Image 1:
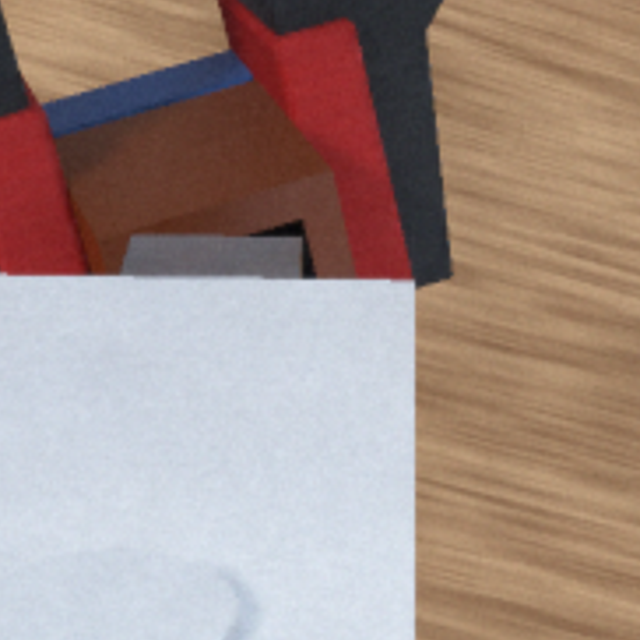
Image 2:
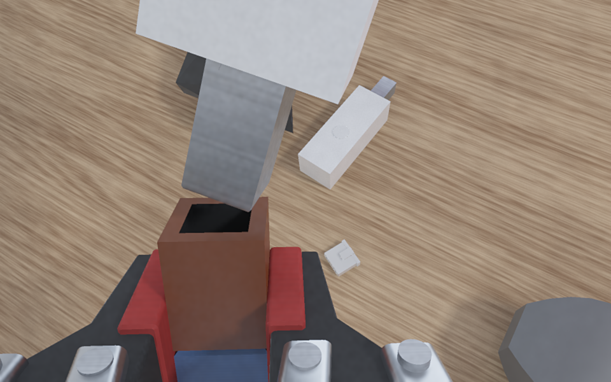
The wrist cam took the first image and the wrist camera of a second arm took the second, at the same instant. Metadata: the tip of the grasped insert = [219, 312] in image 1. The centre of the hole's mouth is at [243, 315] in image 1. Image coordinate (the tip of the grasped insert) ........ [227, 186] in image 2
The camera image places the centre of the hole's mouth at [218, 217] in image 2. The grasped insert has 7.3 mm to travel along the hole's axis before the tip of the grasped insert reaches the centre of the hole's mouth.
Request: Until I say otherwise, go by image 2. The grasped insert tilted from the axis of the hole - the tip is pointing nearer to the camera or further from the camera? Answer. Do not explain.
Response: further

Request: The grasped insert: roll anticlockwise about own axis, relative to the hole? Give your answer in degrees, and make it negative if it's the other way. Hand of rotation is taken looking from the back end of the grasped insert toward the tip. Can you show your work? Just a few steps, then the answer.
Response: Across its tip, its midline runs from [196, 175] to [258, 197]
Matched to the hole, that would run from [194, 178] to [259, 194]
So it's rolled about 12° clockwise
=> -12

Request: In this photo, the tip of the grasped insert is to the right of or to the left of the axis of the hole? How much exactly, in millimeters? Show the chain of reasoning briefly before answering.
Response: Tip at [227, 186], hole at [218, 217]
Gap along the axis ≈ 7.3 mm
Pushed straight in, it lands at [230, 228]
Its miss has a component of 11.2 px to the right
Scale that way ≈ 6.1 px/mm
Offset = 11.2 / 6.1 = 1.8 mm
=> right, 1.8 mm

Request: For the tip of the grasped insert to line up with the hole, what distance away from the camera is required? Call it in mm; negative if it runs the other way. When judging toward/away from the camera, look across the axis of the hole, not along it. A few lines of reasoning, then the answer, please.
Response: Image 2: tip at [227, 186], hole at [218, 217]
Image 1: tip at [219, 312], hole at [243, 315]
Let g be the gap along the axis, d the offset away from image 2's camera, and s the offset to the right in image 2
s ≈ 1.8 mm
In image 2 it looks 4.6 mm out along the axis: 0.9 g + 0.44 d - 0.01 s = 4.6
In image 1 it looks -1.0 mm out along the axis: 0.43 g + 0.9 d - 0.12 s = -1.0
Solving: g = 7.3 mm, d = -4.3 mm
=> 4.3

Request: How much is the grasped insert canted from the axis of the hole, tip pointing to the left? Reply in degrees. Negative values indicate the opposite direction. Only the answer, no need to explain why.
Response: 16
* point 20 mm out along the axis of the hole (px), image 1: [319, 433]
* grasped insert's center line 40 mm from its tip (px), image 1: [161, 610]
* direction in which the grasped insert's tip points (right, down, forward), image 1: [-0.02, -0.43, 0.90]
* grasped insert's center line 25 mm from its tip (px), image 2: [267, 24]
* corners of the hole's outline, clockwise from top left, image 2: [191, 203], [252, 203], [248, 232], [178, 233]
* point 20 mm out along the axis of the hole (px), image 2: [208, 100]
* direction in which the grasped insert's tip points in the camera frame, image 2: [-0.29, 0.86, 0.43]
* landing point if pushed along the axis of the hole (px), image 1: [194, 272]
